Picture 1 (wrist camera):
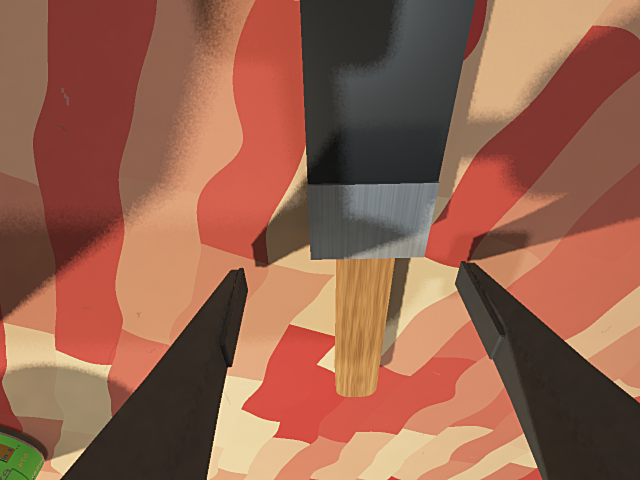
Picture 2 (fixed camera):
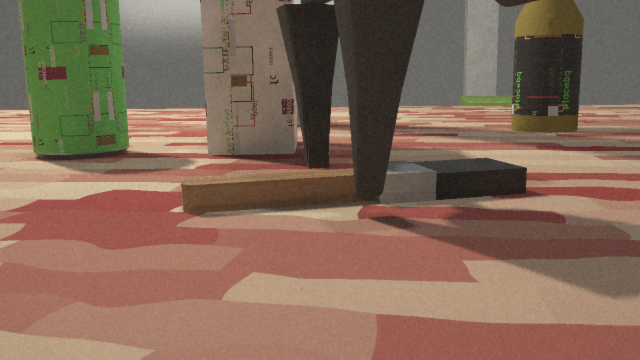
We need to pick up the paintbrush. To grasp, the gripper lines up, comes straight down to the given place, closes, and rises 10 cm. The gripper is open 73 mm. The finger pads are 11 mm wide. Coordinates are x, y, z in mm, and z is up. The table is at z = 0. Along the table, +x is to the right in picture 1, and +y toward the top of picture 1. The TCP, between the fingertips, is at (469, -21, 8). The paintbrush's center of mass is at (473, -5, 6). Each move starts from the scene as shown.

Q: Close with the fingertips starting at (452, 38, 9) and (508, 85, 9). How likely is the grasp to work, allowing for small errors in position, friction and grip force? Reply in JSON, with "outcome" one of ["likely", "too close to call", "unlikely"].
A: {"outcome": "unlikely"}

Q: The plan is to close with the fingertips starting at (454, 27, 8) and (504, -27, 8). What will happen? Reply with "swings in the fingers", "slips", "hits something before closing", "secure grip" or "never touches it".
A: hits something before closing

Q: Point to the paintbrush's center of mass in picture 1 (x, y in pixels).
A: (365, 236)

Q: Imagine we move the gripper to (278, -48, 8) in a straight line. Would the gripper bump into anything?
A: Yes.

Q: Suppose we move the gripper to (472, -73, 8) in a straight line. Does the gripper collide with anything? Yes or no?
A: No

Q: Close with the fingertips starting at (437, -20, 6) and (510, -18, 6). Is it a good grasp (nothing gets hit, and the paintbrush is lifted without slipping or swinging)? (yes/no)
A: yes

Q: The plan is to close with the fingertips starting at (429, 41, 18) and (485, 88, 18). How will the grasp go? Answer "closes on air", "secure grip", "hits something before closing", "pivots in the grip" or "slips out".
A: closes on air

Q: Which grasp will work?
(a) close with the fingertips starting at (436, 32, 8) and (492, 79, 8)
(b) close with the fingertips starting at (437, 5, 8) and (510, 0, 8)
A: (b)

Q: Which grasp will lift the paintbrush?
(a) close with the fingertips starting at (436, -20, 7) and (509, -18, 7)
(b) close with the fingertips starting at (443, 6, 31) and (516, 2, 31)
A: (a)
